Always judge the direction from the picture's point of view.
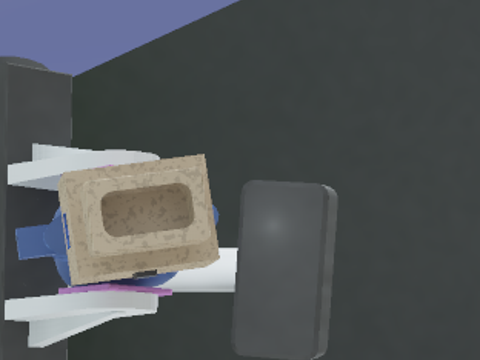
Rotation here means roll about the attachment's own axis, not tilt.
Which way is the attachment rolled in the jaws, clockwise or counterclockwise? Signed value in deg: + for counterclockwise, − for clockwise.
+9.2

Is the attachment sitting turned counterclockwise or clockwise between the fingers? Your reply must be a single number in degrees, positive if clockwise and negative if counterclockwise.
-9.2

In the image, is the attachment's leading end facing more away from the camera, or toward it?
Toward
